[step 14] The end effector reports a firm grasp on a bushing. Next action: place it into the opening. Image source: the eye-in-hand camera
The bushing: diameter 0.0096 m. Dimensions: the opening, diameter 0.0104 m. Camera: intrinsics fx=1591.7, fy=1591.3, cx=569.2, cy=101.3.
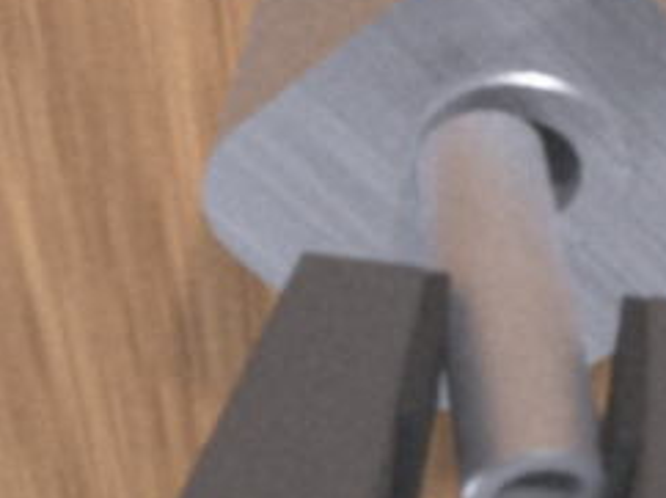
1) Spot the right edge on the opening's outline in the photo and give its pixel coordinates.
(582, 175)

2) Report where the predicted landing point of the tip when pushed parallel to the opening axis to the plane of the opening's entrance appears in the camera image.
(481, 140)

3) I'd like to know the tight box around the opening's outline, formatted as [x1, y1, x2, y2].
[450, 118, 582, 225]

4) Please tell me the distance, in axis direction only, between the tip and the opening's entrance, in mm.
2.4

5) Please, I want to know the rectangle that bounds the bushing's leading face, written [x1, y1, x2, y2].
[417, 111, 542, 202]

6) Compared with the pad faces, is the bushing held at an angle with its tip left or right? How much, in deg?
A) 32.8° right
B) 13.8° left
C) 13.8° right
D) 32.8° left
B

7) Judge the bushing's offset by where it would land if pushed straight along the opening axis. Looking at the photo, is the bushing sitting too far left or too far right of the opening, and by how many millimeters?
Too far left, 2.8 mm

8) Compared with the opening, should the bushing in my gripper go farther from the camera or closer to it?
It should go farther from the camera.

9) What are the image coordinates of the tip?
(480, 158)

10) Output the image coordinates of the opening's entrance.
(516, 173)

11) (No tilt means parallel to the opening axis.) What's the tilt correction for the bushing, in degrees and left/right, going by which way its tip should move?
8.7° right

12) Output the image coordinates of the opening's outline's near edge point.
(519, 118)

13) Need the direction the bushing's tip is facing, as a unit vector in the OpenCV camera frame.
[-0.16, -0.66, 0.73]

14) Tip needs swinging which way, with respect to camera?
Away from the camera.

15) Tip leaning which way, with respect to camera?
Toward the camera.
